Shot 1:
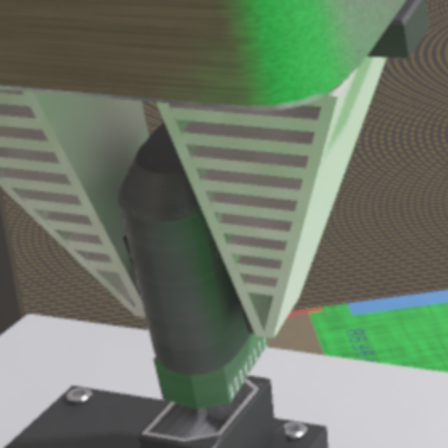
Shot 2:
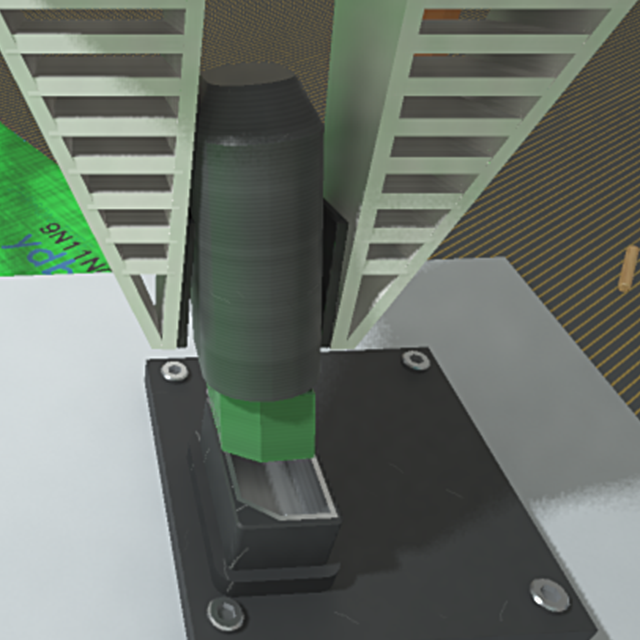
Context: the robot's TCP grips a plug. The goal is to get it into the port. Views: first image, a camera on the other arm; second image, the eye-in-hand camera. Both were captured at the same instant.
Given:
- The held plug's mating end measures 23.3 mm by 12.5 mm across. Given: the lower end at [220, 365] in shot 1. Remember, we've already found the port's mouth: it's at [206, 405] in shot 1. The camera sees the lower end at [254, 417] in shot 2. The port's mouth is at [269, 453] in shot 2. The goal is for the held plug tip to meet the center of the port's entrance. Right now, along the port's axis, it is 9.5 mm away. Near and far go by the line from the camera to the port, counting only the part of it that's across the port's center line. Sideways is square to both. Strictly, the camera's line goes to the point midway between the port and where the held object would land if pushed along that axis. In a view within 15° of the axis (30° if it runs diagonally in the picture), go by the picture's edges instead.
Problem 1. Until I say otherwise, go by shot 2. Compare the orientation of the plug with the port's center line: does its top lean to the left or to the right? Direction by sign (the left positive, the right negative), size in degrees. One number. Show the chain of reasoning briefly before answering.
Lower end at [254, 417]
50 mm back along its center line: [245, 96]
If it were straight, that would be at [315, 128]
The difference has a component of 80.2 px to the left
At about 8.33 px/mm, that's 80.2 / 8.33 = 9.6 mm
Its top leans asin(9.6 / 50) = 11° that way, so its lower end points to the right
Answer: +11
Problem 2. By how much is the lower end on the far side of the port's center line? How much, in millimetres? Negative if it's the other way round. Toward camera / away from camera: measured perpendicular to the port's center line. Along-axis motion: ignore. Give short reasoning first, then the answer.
Shot 2: lower end at [254, 417], port at [269, 453]
Shot 1: lower end at [220, 365], port at [206, 405]
Let g be the gap along the axis, d the offset away from shot 2's camera, and s the offset to the right in shot 2
s ≈ -3.6 mm
In shot 2 it looks 4.8 mm out along the axis: 0.64 g + 0.76 d + 0.02 s = 4.8
In shot 1 it looks 7.2 mm out along the axis: 0.86 g - 0.31 d + 0.41 s = 7.2
Solving: g = 9.5 mm, d = -1.6 mm
Answer: -1.6
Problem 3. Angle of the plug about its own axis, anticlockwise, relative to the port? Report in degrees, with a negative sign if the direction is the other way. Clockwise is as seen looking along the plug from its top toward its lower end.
-3
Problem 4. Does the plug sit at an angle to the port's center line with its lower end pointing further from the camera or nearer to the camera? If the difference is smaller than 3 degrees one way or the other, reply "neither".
nearer
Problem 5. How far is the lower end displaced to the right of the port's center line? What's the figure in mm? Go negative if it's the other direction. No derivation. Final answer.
-3.6
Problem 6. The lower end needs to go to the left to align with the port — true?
no
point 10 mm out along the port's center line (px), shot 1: [201, 361]
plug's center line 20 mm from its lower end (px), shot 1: [206, 289]
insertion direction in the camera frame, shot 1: [0.04, 0.90, 0.44]
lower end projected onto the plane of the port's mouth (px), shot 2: [246, 455]
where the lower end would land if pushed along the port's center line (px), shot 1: [225, 408]
